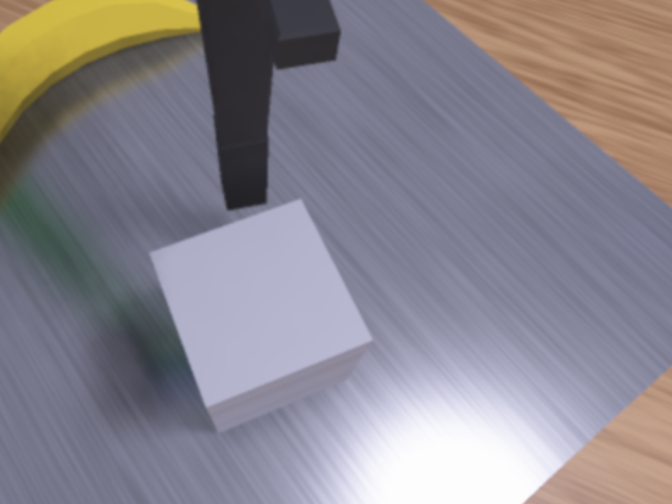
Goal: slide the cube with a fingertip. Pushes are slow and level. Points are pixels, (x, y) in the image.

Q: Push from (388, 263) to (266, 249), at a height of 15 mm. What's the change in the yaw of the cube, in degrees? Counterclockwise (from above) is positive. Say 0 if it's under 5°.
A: 25
